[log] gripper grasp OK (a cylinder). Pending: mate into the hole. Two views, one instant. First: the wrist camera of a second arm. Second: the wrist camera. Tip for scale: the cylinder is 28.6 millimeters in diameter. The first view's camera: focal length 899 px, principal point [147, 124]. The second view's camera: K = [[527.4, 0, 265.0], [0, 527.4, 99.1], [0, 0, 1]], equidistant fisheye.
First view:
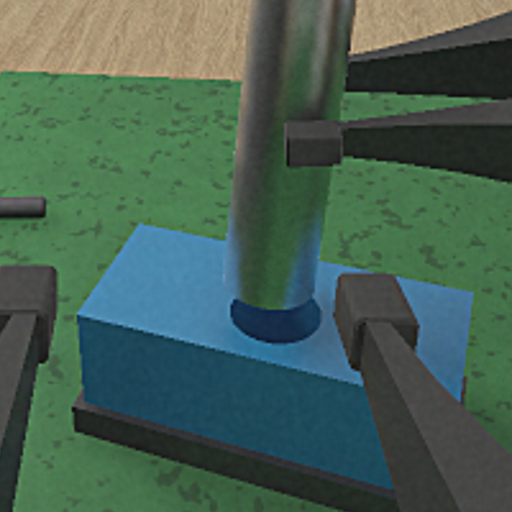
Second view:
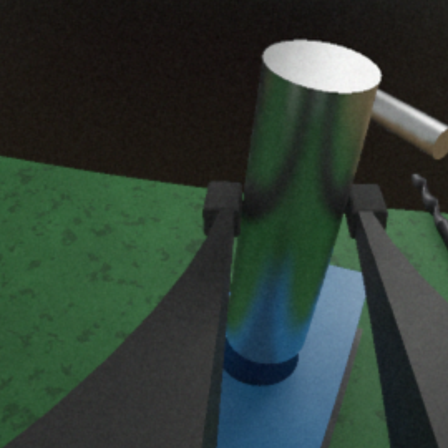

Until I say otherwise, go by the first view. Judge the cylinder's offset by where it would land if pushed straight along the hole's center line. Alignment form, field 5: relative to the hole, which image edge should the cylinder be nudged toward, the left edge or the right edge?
Right edge
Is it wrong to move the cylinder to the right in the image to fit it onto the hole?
No
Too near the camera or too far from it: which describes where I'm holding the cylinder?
Too far from it.
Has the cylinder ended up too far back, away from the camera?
Yes
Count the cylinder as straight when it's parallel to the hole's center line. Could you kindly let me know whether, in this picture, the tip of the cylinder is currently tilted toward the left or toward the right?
The tip is tilted toward the left.
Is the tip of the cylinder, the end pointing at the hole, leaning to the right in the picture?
No
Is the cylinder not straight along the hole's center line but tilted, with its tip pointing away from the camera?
no
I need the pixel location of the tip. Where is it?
[268, 281]
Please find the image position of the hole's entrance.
[275, 312]
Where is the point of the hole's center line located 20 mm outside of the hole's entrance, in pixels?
[278, 261]
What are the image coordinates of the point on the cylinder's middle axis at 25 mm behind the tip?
[277, 212]
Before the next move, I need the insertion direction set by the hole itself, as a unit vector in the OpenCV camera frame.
[0.03, 0.88, 0.48]
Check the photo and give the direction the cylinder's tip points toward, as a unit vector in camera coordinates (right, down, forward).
[-0.04, 0.90, 0.43]
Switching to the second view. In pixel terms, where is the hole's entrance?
[258, 354]
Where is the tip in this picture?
[265, 330]
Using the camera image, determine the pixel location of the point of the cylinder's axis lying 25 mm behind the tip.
[276, 284]
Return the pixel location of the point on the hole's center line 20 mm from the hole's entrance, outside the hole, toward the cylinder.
[262, 318]
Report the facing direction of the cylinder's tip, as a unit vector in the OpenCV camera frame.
[-0.13, 0.88, 0.46]
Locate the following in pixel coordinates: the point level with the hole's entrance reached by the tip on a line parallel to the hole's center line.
[263, 349]
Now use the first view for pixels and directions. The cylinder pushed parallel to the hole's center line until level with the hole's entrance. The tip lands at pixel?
[267, 309]
